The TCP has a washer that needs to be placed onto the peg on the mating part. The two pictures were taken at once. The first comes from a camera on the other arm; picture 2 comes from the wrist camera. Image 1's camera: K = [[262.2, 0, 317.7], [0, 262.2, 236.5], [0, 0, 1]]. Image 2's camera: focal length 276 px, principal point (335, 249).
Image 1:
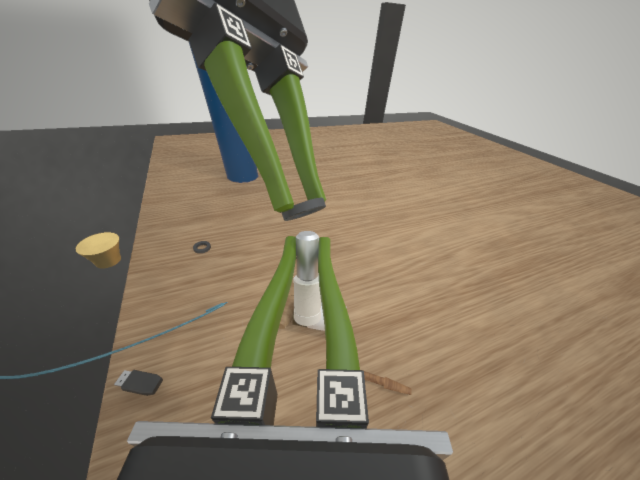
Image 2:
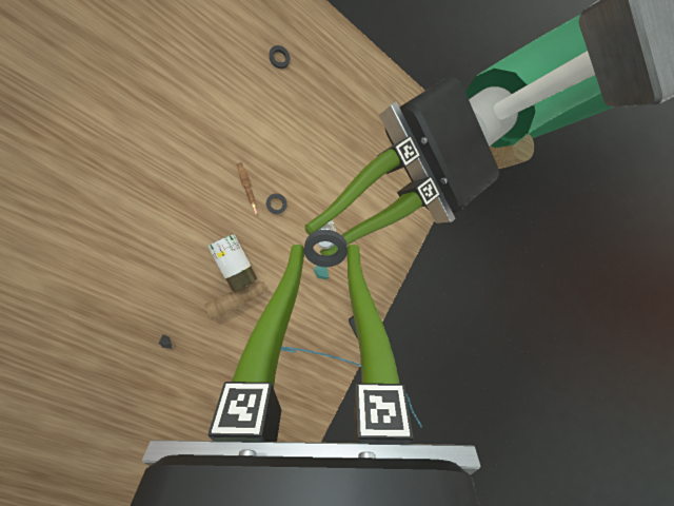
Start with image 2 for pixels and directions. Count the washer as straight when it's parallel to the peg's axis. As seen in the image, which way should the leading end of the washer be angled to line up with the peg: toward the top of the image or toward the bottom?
bottom
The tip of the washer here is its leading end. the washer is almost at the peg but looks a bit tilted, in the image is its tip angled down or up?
its tip is angled up.
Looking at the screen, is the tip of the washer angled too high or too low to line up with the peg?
Too high
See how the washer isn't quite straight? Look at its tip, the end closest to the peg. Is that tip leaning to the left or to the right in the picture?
Right
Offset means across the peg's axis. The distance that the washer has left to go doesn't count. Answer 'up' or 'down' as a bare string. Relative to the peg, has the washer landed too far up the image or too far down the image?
down
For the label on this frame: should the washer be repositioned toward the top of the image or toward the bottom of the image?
Top
